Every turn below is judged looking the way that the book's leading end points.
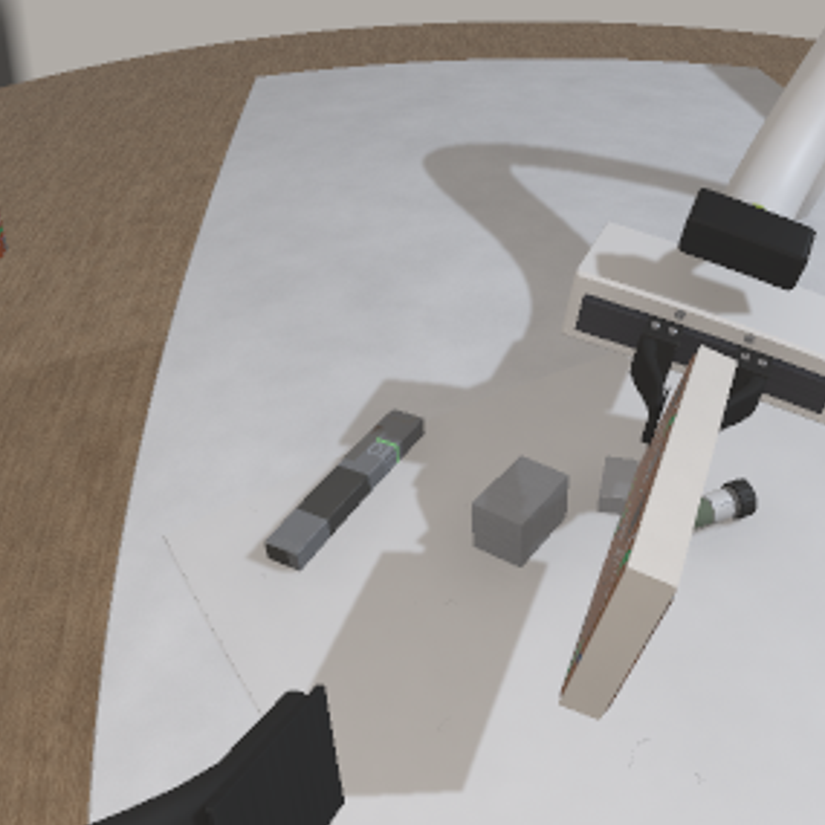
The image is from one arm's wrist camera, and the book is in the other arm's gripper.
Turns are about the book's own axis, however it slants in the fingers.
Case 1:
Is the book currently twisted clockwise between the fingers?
No
